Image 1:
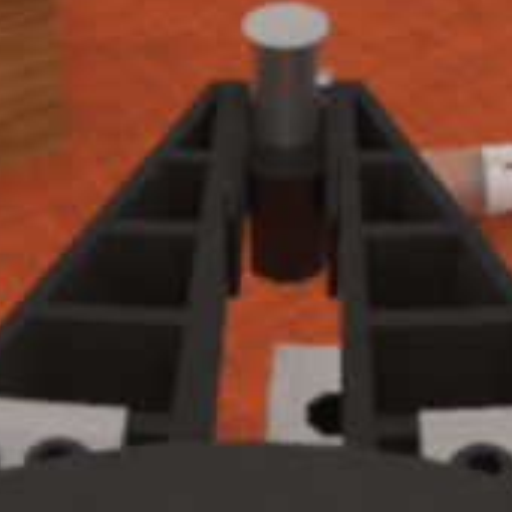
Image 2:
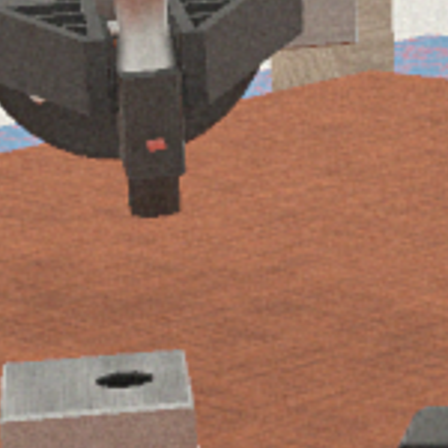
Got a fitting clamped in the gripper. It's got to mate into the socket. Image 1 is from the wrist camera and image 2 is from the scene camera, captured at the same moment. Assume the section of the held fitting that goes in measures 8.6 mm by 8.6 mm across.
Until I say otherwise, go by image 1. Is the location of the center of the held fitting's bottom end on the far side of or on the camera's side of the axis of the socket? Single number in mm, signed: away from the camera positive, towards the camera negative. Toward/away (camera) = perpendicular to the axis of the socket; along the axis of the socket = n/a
+1.9
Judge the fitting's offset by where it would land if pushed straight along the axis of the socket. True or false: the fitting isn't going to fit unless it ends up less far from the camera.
True
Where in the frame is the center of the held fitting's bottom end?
(288, 266)
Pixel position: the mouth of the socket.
(337, 413)
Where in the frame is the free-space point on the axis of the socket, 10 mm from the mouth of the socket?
(338, 370)
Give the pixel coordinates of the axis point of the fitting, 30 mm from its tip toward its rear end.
(286, 90)
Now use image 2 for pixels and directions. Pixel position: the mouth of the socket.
(124, 379)
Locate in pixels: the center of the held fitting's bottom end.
(155, 212)
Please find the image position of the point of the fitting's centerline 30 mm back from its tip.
(143, 34)
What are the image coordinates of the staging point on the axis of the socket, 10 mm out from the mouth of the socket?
(120, 324)
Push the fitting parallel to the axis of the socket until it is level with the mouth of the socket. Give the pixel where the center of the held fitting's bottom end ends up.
(166, 379)
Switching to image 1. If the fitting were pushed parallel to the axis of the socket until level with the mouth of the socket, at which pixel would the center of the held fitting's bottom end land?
(291, 405)
